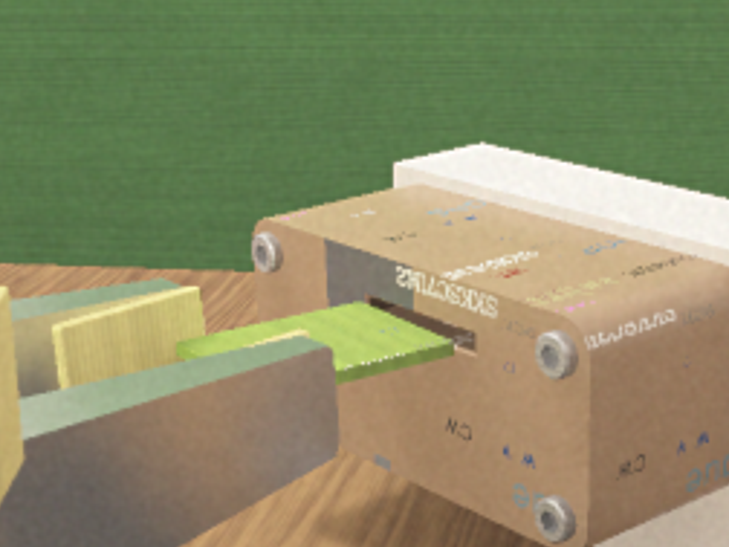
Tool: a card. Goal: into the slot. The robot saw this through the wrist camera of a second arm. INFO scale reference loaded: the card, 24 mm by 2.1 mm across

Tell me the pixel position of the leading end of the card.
(406, 327)
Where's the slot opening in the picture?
(418, 324)
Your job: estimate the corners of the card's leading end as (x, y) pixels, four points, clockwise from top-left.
(361, 301), (454, 341), (454, 355), (361, 314)
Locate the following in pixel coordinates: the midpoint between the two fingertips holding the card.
(254, 359)
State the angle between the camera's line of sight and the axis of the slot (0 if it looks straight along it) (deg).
53 deg
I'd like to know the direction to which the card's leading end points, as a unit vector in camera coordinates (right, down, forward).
[0.82, -0.23, 0.53]
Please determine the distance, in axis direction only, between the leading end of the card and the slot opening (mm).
2 mm
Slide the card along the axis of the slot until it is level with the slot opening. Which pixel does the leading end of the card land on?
(418, 323)
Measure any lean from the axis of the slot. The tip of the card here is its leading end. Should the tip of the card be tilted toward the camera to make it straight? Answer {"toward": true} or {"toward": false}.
{"toward": false}
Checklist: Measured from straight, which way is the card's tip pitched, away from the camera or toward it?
The tip is pitched 3° toward the camera.
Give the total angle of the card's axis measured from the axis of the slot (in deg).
5 deg
